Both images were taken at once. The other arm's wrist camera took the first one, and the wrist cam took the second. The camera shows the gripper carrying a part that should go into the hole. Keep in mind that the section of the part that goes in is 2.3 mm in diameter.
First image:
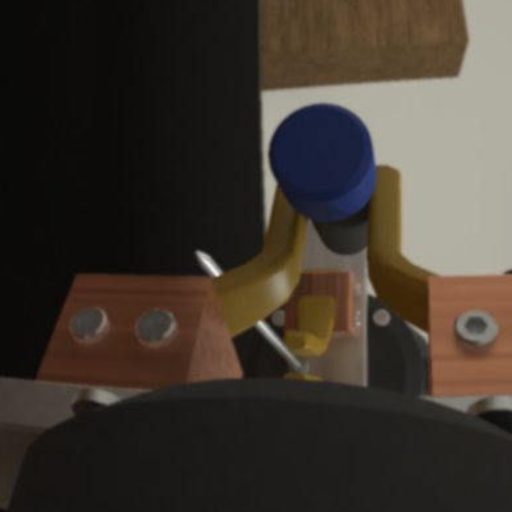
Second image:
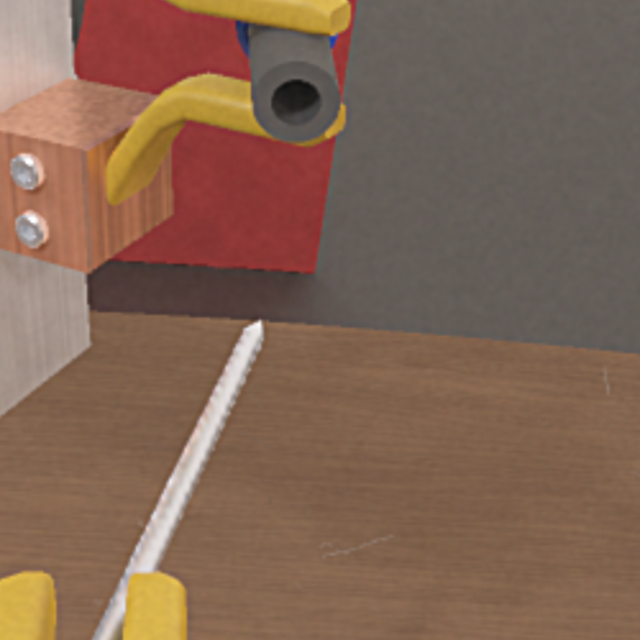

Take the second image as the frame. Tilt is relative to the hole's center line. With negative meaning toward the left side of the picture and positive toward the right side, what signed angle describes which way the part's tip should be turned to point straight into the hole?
-11.9°

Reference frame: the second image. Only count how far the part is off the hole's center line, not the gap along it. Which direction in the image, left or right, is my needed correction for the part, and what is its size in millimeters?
Right, 5.5 mm

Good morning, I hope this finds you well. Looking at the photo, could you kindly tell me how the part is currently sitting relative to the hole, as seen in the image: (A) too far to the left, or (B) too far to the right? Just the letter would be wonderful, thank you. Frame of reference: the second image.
A

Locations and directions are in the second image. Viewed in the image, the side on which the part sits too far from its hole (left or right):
Left

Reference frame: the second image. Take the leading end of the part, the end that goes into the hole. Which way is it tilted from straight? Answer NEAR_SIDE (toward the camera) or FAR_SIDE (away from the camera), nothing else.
FAR_SIDE

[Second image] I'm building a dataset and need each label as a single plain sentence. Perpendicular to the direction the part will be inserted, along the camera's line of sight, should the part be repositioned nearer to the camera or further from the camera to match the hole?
It should be repositioned nearer to the camera.

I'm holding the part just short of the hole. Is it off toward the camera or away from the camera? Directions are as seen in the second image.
It's off away from the camera.
